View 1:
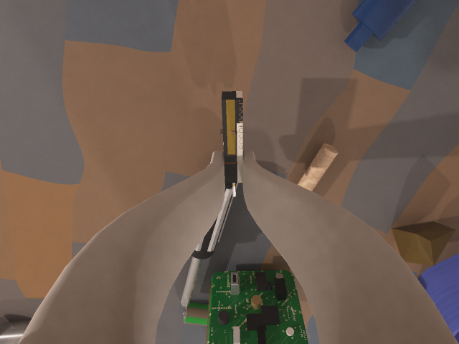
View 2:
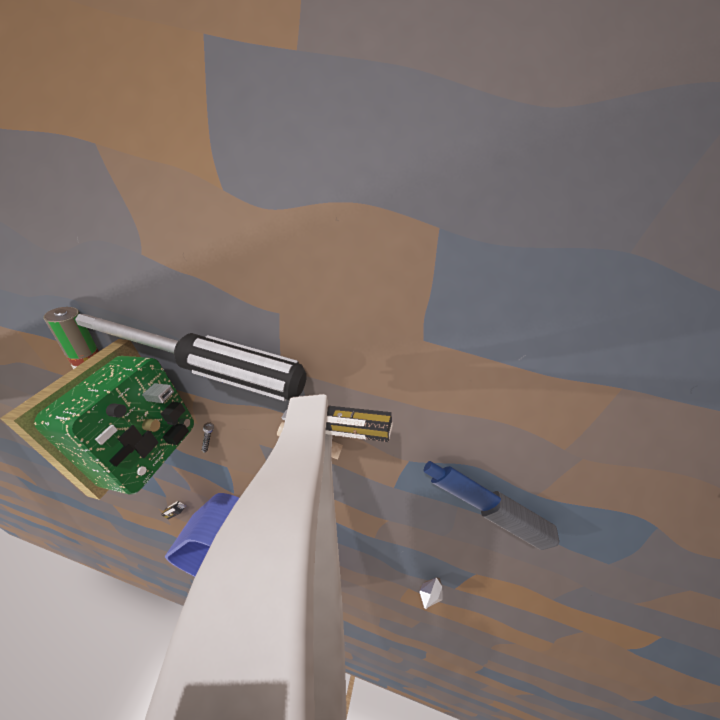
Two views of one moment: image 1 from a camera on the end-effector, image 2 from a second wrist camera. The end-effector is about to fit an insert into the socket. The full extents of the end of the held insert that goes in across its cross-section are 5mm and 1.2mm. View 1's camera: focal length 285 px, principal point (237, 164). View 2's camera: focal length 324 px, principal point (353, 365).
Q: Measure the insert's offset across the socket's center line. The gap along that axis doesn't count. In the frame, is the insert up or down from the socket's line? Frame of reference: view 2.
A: It's down from the line in the frame.

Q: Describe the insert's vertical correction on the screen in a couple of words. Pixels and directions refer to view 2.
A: Move it up

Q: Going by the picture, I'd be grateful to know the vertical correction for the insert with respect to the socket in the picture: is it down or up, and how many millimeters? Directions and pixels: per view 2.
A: Up, 2.7 mm

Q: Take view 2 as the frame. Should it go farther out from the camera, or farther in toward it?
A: Farther out from the camera, 2.3 mm.

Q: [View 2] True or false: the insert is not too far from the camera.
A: True
